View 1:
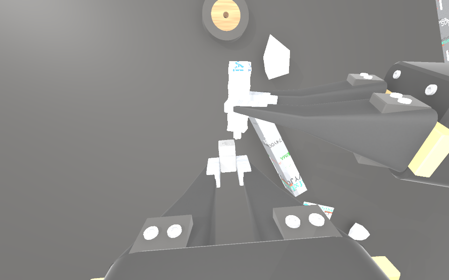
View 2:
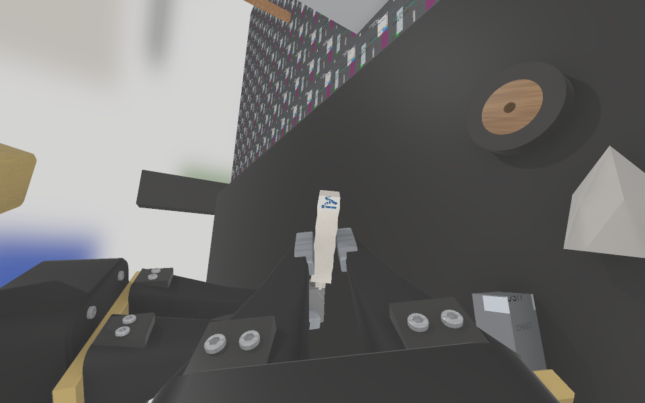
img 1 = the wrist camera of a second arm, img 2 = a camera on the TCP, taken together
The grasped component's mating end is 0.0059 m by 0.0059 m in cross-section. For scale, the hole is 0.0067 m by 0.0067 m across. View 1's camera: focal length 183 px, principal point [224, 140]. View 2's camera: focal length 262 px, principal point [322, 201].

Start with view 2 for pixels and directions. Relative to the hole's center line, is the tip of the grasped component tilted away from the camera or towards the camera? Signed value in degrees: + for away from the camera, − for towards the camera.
+5

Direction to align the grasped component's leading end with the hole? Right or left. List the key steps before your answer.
Tip at [320, 286], hole at [311, 284]
Gap along the axis ≈ 2.4 mm
Pushed straight in, it lands at [320, 290]
Its miss has a component of 8.4 px right
Scale that way ≈ 1.66 px/mm
Offset = 8.4 / 1.66 = 5.1 mm
=> left

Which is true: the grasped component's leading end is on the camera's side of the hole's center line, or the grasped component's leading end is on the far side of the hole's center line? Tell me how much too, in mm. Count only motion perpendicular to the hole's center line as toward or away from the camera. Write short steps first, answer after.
View 2: tip at [320, 286], hole at [311, 284]
View 1: tip at [237, 138], hole at [226, 142]
Let g be the gap along the axis, d the offset away from view 2's camera, and s the offset to the right in view 2
s ≈ 5.1 mm
In view 2 it looks -1.6 mm out along the axis: 0.88 g + 0.48 d - 0.01 s = -1.6
In view 1 it looks 8.9 mm across the axis (right is positive): -0.94 d + 0.33 s = 8.9
Solving: g = 2.4 mm, d = -7.7 mm
=> 7.7 mm to the camera's side

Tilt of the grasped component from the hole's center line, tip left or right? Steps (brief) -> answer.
Tip at [320, 286]
50 mm back along its center line: [328, 205]
If it were straight, that would be at [322, 203]
The difference has a component of 5.7 px right
At about 1.84 px/mm, that's 5.7 / 1.84 = 3.1 mm
Its back end leans asin(3.1 / 50) = 4° that way, so its tip points left
=> left
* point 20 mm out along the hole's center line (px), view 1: [224, 118]
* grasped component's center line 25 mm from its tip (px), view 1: [238, 107]
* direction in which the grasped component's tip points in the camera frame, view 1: [-0.02, 0.93, 0.36]
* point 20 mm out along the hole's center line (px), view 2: [312, 253]
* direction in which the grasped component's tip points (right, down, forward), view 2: [-0.09, 0.96, 0.27]
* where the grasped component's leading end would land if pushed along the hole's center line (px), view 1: [237, 140]

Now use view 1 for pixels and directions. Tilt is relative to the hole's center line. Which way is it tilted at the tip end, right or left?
left

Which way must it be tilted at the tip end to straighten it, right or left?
right
